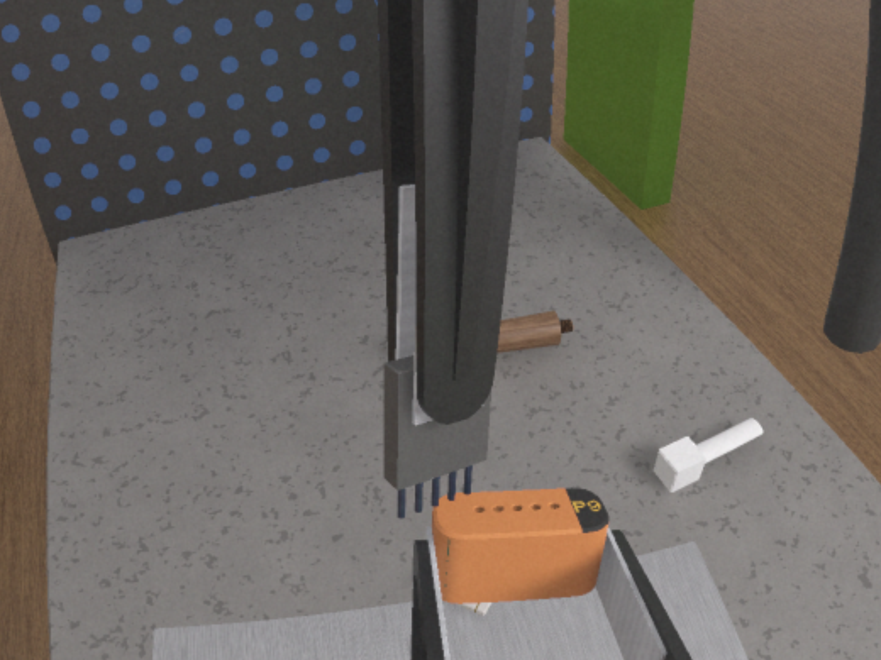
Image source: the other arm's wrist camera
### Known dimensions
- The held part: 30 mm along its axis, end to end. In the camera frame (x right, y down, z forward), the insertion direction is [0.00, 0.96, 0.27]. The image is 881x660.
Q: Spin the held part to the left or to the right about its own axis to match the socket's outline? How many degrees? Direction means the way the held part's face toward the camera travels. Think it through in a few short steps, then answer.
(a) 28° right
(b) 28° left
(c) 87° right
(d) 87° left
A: Across its tip, its midline runs from [398, 517] to [469, 491]
Matched to the socket, that would run from [392, 505] to [477, 503]
So it's rolled about 28° to the right
Answer: b
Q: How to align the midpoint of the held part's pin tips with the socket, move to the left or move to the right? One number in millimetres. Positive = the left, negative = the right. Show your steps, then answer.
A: Tip at [435, 504], socket at [516, 507]
Gap along the axis ≈ 1.6 mm
Pushed straight in, it lands at [434, 512]
Its miss has a component of 81.7 px to the left
Scale that way ≈ 5.52 px/mm
Offset = 81.7 / 5.52 = 14.8 mm
Answer: -14.8
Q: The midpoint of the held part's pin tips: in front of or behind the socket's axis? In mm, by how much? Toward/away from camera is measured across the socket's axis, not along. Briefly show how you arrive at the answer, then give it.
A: Tip at [435, 504], socket at [516, 507]
Gap along the axis ≈ 1.6 mm
Pushed straight in, it lands at [434, 512]
Its miss has a component of 10.5 px toward the viewer
Scale that way ≈ 3.16 px/mm
Offset = 10.5 / 3.16 = 3.3 mm
Answer: 3.3 mm in front
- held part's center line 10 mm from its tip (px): [436, 458]
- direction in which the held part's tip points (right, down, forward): [0.01, 0.96, 0.28]
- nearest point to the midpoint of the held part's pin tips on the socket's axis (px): [517, 500]
